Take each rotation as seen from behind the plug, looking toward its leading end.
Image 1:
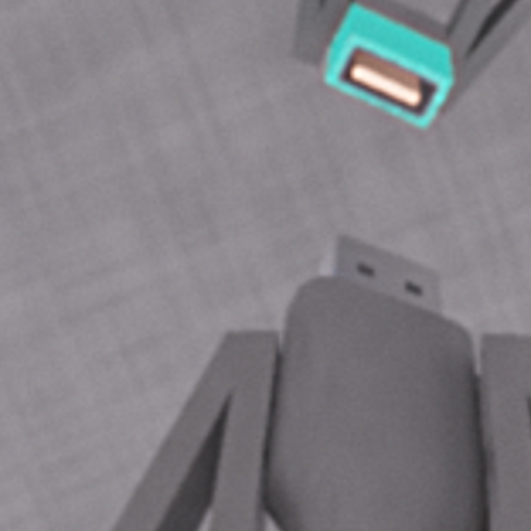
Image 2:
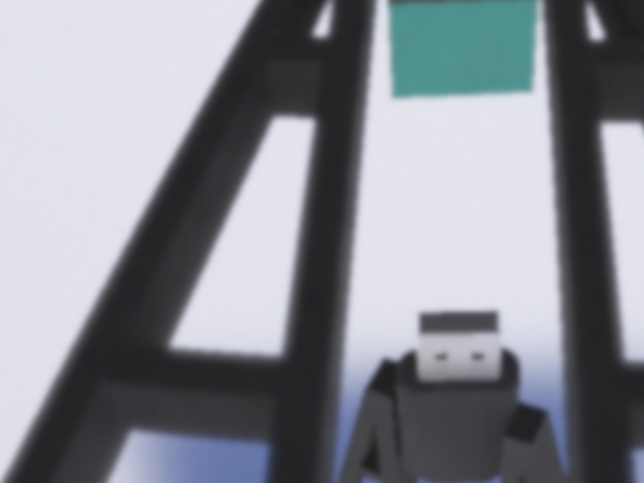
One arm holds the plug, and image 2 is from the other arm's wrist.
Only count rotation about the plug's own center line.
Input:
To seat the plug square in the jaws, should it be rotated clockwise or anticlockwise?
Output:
anticlockwise
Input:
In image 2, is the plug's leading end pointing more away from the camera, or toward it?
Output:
toward
